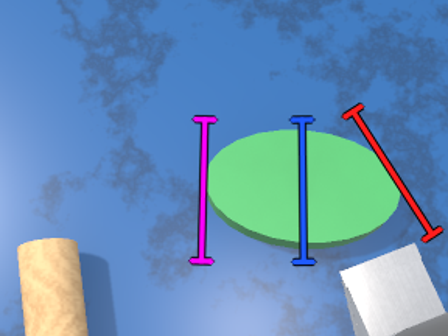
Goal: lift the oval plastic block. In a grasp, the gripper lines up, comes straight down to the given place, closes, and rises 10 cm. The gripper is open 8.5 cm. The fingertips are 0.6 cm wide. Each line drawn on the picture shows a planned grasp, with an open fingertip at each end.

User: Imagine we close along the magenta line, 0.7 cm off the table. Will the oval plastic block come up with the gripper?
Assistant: No.
